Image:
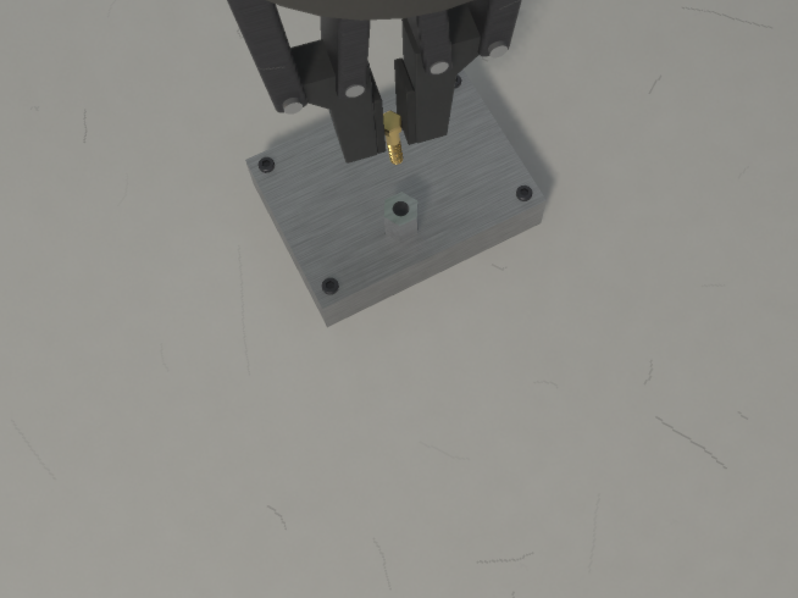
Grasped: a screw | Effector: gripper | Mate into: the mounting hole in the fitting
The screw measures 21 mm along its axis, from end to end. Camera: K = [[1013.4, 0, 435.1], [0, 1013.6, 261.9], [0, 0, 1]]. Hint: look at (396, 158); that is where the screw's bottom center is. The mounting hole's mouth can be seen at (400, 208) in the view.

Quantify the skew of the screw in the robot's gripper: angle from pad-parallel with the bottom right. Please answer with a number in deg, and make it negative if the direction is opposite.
3
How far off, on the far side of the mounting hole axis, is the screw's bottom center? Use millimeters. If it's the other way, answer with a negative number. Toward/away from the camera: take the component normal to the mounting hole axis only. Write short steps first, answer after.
Bottom at (396, 158), mounting hole at (400, 208)
Gap along the axis ≈ 29.3 mm
Pushed straight in, it lands at (399, 203)
Its miss has a component of 5.1 px away from the camera
Scale that way ≈ 2.84 px/mm
Offset = 5.1 / 2.84 = 1.8 mm
Answer: 1.8
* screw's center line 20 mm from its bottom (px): (390, 123)
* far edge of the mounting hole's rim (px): (400, 201)
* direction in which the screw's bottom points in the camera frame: [0.05, 0.39, 0.92]
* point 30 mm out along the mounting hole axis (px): (398, 163)
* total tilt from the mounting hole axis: 4 degrees
